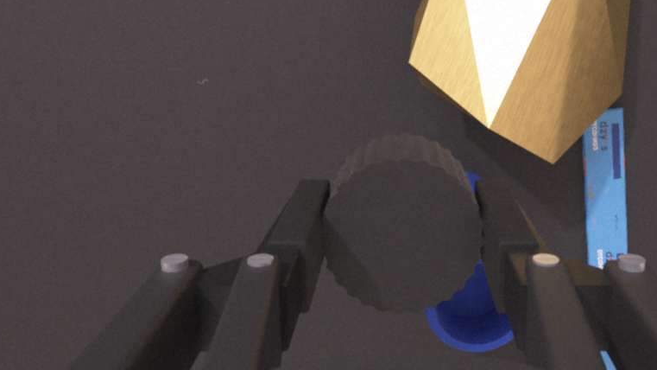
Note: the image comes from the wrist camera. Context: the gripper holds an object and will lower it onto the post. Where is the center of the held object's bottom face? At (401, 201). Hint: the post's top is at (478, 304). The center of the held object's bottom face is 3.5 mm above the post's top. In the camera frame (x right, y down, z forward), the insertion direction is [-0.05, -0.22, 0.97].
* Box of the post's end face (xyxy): [427, 256, 529, 351]
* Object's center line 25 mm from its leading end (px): (402, 237)
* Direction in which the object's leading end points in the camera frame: [0.00, -0.20, 0.98]

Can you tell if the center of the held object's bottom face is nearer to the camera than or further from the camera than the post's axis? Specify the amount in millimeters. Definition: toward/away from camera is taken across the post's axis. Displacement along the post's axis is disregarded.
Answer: Nearer, 36.9 mm

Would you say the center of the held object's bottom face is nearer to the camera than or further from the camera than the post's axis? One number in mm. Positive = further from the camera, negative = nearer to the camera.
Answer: -36.9
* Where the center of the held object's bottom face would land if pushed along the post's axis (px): (401, 197)
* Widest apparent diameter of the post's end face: 103 px
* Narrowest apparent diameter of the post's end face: 93 px
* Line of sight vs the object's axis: 19°

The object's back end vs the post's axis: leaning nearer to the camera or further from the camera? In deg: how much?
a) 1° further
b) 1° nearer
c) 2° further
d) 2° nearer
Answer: d
